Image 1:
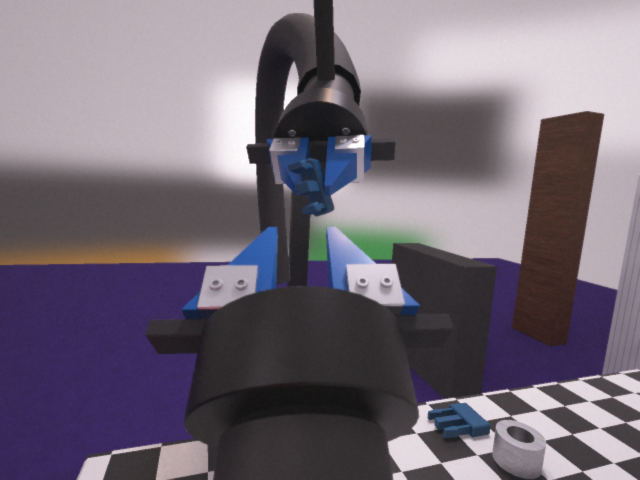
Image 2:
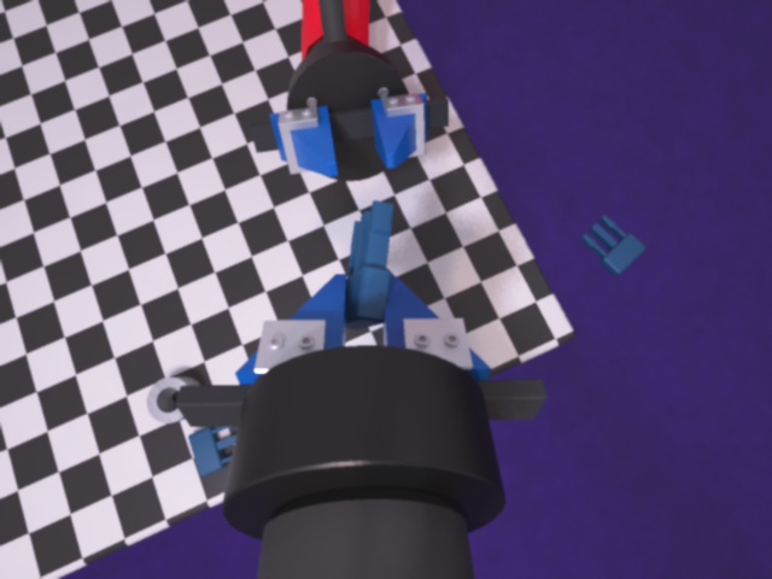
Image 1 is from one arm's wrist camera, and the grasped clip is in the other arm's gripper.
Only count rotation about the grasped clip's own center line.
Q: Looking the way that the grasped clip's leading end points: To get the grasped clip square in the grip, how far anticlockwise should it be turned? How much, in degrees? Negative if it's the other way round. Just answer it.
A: 17

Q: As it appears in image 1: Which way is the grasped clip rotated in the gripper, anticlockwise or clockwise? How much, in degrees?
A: 17 deg anticlockwise

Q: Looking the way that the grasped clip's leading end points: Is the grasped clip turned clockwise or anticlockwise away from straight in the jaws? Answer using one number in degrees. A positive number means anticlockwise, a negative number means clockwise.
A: -17

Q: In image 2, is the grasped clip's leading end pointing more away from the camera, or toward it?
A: away
